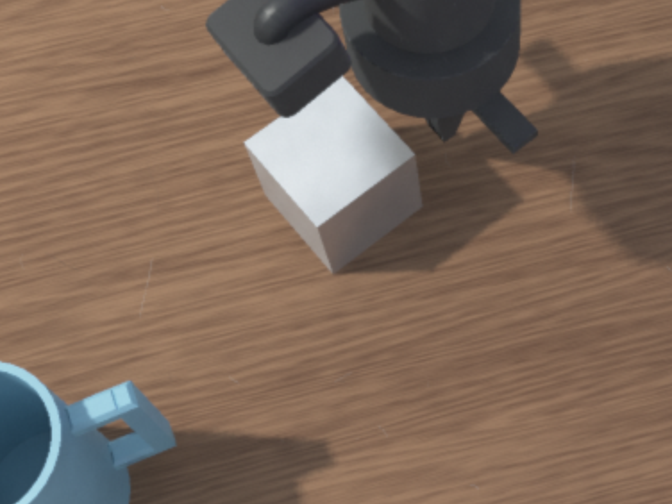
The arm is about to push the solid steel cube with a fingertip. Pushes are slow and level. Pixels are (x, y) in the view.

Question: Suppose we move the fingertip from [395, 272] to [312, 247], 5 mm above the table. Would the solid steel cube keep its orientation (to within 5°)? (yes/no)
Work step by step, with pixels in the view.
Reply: In the view, it goes mostly left.
The center of mass is at [336, 175]. Projected to the push's height, it's at [342, 196].
The push's line passes below the center of mass.
Pushing left, below the center of mass, turns it clockwise.
Answer: no
